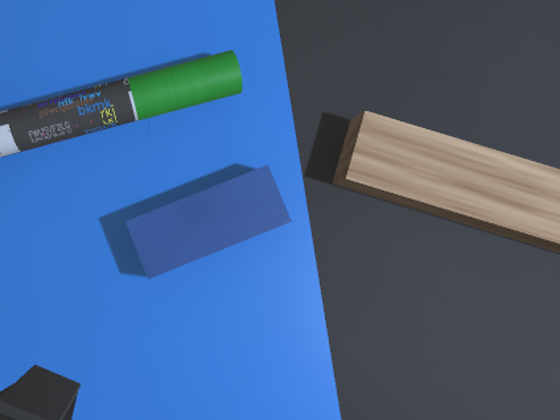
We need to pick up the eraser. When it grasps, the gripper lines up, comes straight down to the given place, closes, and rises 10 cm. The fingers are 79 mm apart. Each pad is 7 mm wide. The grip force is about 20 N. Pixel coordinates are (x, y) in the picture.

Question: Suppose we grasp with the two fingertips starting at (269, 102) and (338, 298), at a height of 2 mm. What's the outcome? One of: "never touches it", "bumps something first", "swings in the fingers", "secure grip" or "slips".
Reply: never touches it
